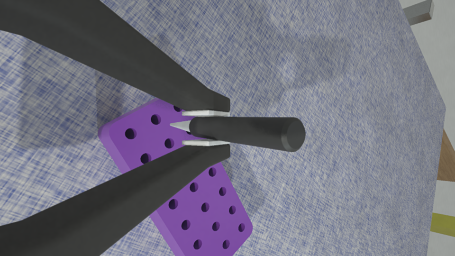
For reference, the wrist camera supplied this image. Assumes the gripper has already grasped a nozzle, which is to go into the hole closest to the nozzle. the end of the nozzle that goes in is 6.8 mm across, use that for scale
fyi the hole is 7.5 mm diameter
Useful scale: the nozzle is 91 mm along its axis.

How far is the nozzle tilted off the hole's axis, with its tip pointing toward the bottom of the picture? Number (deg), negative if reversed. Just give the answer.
-4.0
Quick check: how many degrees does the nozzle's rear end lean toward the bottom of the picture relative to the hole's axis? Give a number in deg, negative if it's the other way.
4.0
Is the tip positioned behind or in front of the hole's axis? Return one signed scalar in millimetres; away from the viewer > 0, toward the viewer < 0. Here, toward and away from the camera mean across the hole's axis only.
-5
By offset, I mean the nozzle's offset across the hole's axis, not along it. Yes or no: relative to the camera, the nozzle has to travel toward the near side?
No
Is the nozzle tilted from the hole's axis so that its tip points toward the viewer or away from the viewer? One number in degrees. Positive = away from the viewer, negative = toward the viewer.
3.5
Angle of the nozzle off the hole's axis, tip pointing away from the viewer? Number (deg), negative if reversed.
3.5
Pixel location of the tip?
(171, 124)
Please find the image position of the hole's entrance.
(156, 119)
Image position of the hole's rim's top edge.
(155, 114)
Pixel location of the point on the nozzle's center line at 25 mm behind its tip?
(189, 126)
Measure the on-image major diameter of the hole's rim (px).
11
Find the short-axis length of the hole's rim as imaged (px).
10
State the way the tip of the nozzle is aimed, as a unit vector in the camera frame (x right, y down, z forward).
[-0.56, -0.04, 0.83]
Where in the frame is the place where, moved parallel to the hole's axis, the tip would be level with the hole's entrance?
(150, 126)
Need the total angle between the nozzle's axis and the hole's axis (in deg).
5.3
